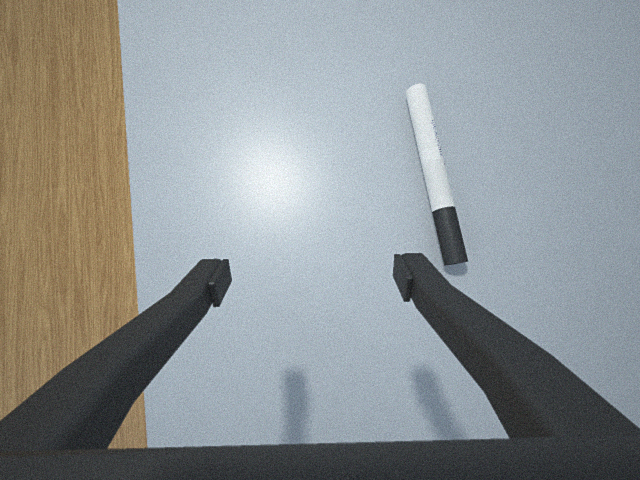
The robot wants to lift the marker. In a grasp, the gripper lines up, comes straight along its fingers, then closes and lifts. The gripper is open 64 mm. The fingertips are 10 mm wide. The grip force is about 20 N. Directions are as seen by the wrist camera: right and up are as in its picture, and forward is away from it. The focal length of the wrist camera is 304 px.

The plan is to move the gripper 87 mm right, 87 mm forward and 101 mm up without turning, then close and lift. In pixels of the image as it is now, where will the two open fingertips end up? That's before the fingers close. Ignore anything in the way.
(395, 109) and (490, 106)

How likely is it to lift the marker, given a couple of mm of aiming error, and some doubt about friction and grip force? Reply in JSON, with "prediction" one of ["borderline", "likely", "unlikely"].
{"prediction": "unlikely"}

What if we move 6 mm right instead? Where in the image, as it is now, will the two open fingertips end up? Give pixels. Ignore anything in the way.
(245, 269) and (407, 264)

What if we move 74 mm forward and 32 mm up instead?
(264, 207) and (365, 204)

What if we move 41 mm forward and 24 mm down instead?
(253, 308) and (374, 304)

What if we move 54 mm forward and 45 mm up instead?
(258, 182) and (370, 178)
